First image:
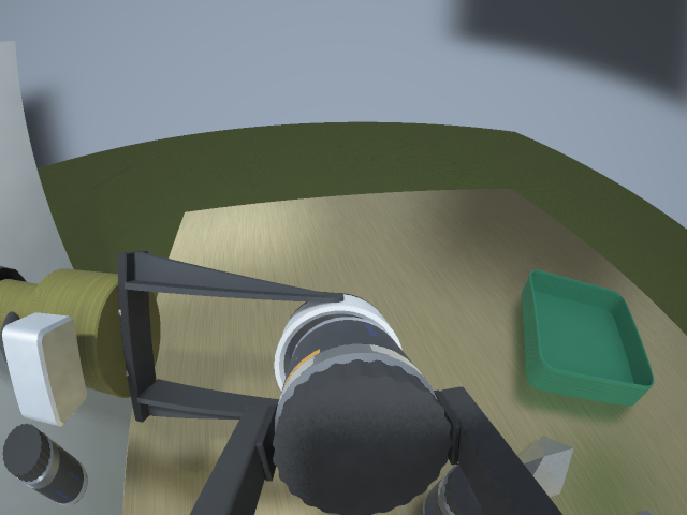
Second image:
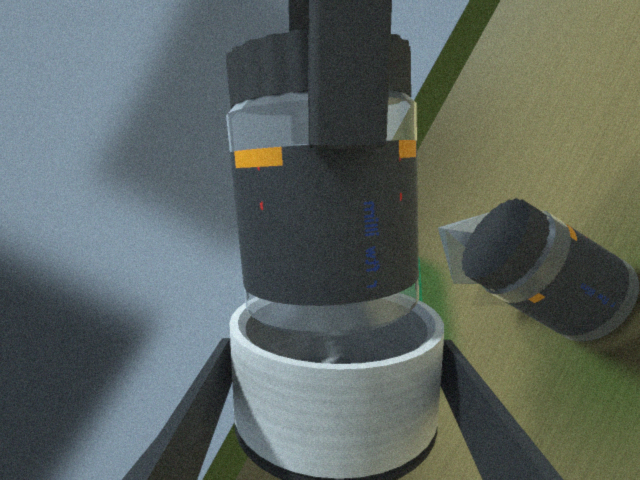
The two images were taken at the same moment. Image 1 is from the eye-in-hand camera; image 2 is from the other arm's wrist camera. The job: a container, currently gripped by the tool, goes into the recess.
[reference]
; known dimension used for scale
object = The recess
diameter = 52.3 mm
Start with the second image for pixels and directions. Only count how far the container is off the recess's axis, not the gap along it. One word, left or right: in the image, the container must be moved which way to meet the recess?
right
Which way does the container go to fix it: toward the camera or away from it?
Toward the camera, 2.7 mm.
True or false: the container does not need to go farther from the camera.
True
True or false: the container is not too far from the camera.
False
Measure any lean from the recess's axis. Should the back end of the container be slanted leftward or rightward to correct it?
It should be slanted rightward.
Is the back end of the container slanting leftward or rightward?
It slants leftward.
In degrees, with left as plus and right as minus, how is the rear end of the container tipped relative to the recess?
+4°
